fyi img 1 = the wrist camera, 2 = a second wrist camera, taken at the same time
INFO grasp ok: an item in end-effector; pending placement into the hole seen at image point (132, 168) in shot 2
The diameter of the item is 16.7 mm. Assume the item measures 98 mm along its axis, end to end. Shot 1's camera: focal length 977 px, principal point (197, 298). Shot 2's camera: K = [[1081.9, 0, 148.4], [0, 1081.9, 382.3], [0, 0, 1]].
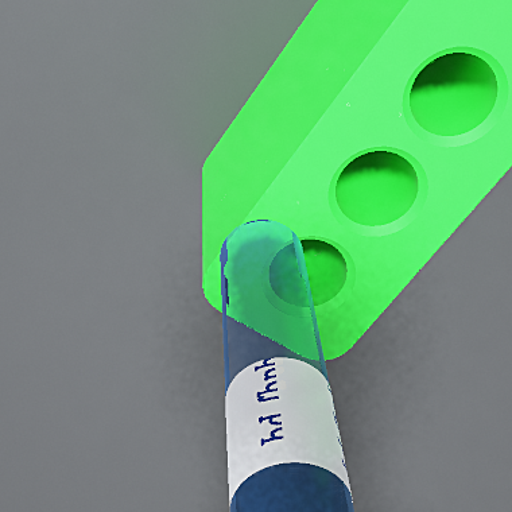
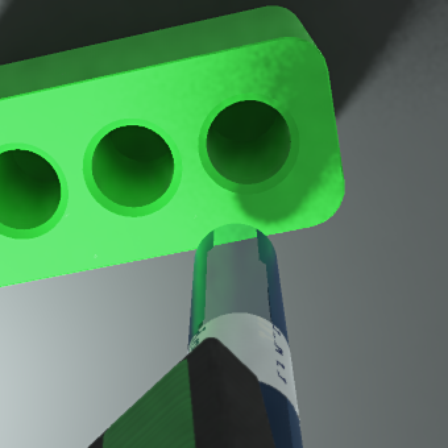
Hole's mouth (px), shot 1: (378, 192)
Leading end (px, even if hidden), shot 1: (261, 254)
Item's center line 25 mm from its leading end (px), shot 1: (269, 321)
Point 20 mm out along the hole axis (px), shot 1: (393, 237)
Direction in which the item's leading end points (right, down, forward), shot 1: [0.00, -0.51, 0.86]
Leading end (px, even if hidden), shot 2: (235, 261)
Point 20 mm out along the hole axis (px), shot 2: (125, 193)
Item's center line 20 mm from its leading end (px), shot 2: (236, 297)
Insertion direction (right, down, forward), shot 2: [0.05, -0.42, 0.91]
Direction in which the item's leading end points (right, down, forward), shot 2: [0.06, -0.43, 0.90]
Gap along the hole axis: 1.78 cm
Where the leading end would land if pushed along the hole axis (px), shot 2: (233, 235)
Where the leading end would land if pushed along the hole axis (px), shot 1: (256, 214)

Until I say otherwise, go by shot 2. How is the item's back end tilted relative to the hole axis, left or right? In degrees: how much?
Left, 1°

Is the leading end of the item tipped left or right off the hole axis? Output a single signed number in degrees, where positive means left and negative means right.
-1

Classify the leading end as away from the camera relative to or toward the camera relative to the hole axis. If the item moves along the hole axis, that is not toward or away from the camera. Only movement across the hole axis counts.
Away

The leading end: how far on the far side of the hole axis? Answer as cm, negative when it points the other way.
+1.31

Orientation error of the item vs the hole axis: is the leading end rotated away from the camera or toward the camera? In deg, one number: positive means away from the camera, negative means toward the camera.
-1
